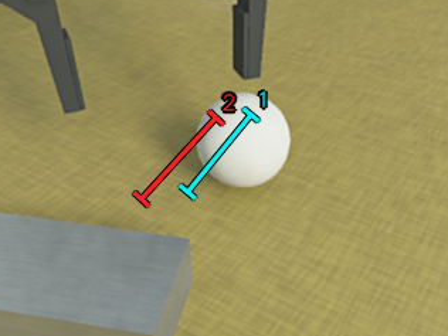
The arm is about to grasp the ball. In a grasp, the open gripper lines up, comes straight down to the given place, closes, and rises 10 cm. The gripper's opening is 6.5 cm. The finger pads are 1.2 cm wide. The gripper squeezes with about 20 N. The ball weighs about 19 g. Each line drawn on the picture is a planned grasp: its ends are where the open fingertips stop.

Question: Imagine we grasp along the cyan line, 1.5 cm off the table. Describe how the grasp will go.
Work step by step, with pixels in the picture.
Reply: Open fingertips: (187, 191) and (251, 114)
Way in: clear.
The fingers overlap it by 2.4 cm from their tips.
Width at the pads: 3.7 cm
Once gripped, the pads press on it about 10° from head-on.
Weight: about 19 g
Center of mass: (242, 140), 0.9 cm horizontally from the middle of where it's gripped
The pads can hold that.
Answer: It's held firmly, and lifts cleanly.
